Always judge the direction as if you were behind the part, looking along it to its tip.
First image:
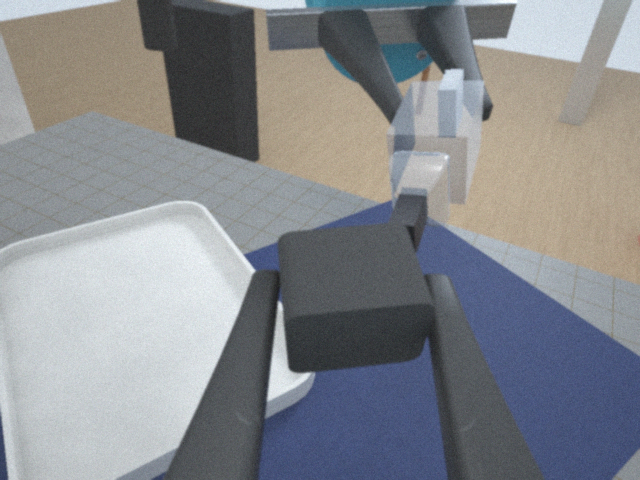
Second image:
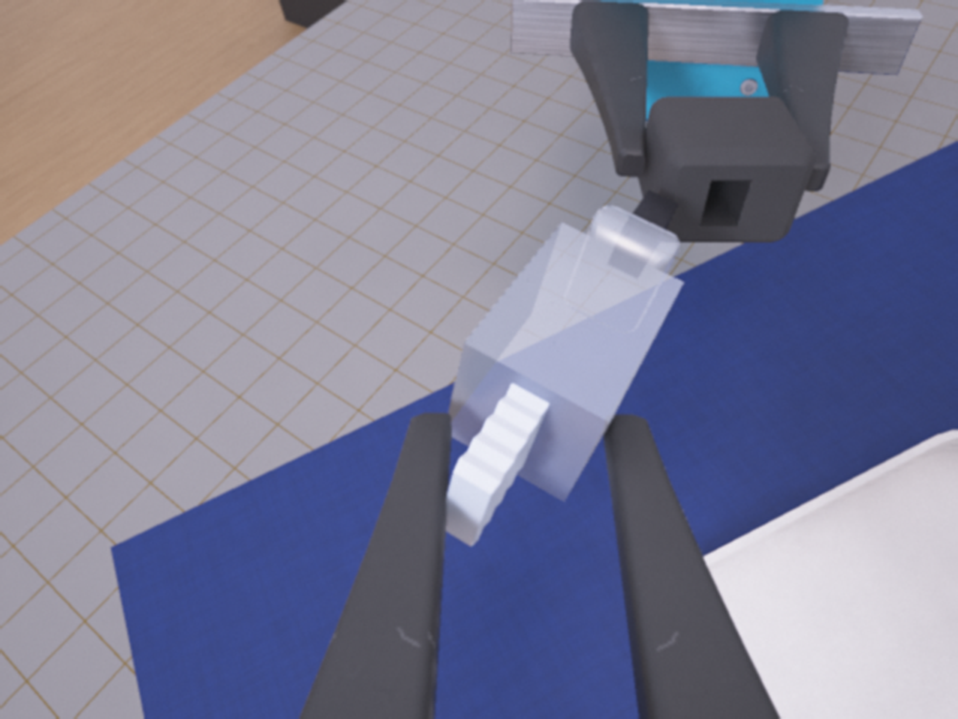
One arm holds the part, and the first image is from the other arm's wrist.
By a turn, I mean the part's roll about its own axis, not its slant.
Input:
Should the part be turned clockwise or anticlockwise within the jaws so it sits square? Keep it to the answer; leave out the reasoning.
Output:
Anticlockwise

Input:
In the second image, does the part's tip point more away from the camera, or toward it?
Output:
Away
